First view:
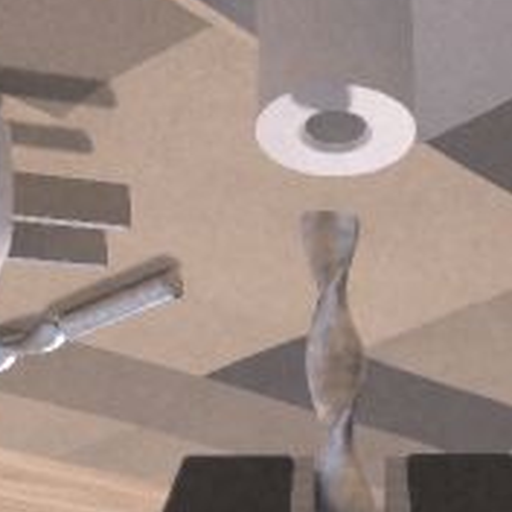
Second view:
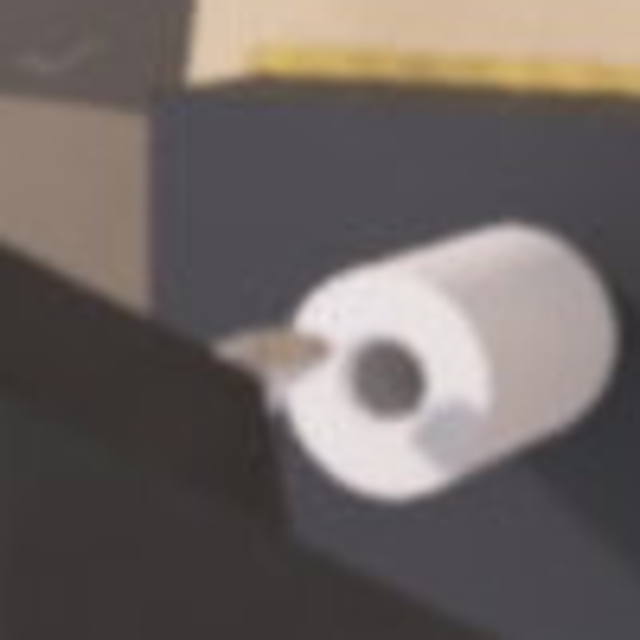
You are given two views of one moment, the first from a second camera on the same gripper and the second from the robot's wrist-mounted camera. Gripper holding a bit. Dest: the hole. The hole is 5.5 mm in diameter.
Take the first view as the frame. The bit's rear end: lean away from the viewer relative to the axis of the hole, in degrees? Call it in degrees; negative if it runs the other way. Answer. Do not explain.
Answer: 0
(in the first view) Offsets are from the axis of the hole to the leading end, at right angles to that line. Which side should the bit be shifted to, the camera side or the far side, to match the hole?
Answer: The camera side, 3.2 mm.
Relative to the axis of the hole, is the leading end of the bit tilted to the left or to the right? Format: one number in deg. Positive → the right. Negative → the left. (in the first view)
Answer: -2
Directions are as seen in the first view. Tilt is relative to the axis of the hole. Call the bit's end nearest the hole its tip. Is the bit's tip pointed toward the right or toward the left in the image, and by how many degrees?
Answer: Toward the left, 2°
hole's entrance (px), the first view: (335, 132)
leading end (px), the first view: (330, 217)
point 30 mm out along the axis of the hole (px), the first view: (336, 445)
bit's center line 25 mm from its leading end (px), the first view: (341, 480)
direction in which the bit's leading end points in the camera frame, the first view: [-0.05, -0.92, 0.40]
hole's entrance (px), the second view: (384, 383)
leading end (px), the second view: (302, 359)
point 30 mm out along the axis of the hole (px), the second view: (120, 488)
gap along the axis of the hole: 6.8 mm
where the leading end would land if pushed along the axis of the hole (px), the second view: (355, 340)
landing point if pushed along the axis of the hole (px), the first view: (329, 153)
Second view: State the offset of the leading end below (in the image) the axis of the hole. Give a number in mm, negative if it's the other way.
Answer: -3.2
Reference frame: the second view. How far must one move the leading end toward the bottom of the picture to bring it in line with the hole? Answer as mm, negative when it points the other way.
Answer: 3.2
